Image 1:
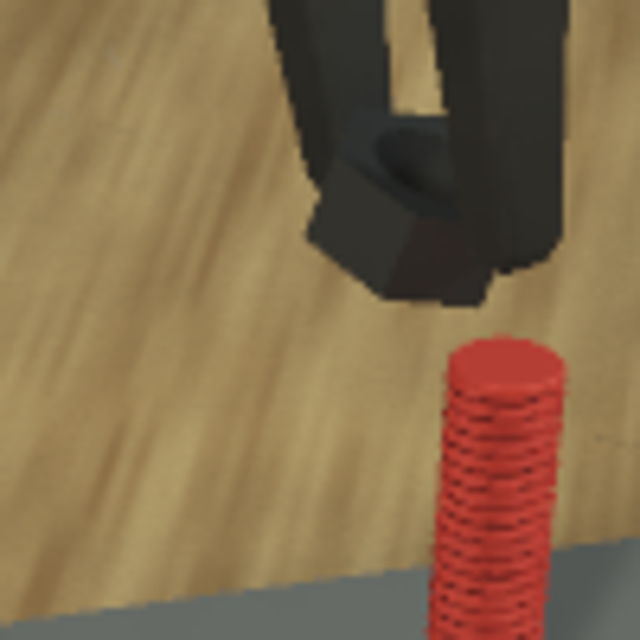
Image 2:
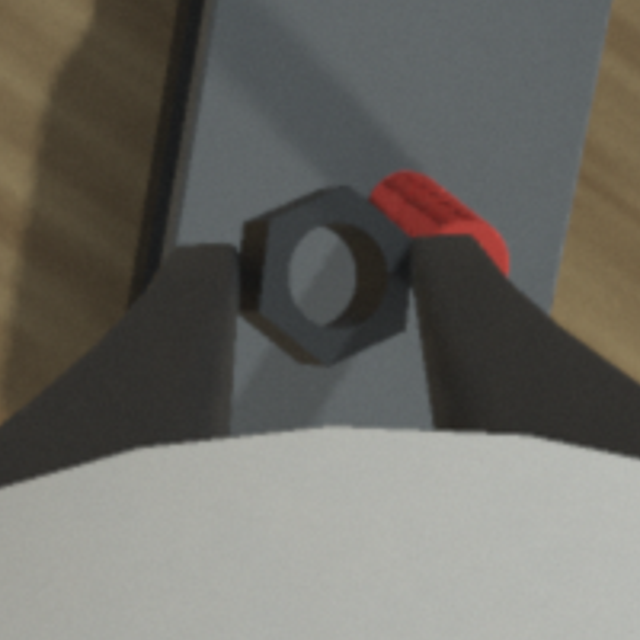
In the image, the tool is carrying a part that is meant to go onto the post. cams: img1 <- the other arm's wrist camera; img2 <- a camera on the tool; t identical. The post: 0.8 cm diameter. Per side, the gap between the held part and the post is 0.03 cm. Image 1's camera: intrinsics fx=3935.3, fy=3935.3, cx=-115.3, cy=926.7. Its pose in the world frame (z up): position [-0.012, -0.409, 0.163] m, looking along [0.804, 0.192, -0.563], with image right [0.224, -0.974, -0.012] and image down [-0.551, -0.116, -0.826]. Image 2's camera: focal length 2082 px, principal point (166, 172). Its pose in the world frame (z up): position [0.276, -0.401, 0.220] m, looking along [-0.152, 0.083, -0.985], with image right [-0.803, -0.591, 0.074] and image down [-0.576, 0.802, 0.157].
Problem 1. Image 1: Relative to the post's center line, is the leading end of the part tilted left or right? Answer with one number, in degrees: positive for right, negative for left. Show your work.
Leading end at (400, 250)
10 mm back along its center line: (452, 125)
If it were straight, that would be at (409, 111)
The difference has a component of 44.2 px right
At about 15.28 px/mm, that's 44.2 / 15.28 = 2.9 mm
Its tail end leans asin(2.9 / 10) = 17° that way, so its leading end points left
Final answer: -17

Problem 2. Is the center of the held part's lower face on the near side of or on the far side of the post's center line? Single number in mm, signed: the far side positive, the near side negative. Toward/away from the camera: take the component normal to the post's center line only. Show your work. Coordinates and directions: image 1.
Image 1: leading end at (400, 250), post at (507, 361)
Image 2: leading end at (308, 276), post at (465, 265)
Let g be the gap along the axis, d the offset away from image 1's camera, and s the offset to the right in image 1
s ≈ -7.6 mm
In image 1 it looks 6.9 mm out along the axis: 0.9 g + 0.44 d + 0.01 s = 6.9
In image 2 it looks -8.9 mm out along the axis: 0.29 g - 0.94 d - 0.18 s = -8.9
Solving: g = 2.1 mm, d = 11.6 mm
Final answer: 11.6

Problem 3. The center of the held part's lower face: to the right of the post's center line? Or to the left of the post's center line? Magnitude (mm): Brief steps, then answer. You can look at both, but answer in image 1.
Leading end at (400, 250), post at (507, 361)
Gap along the axis ≈ 2.2 mm
Pushed straight on, it lands at (398, 280)
Its miss has a component of 114.7 px left
Scale that way ≈ 15.17 px/mm
Offset = 114.7 / 15.17 = 7.6 mm
Final answer: left, 7.6 mm
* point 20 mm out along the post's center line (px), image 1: (531, 70)
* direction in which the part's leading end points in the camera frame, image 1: [-0.26, 0.71, 0.65]
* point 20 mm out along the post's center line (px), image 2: (521, 317)
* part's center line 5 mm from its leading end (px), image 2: (330, 275)
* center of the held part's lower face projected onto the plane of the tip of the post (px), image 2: (304, 270)
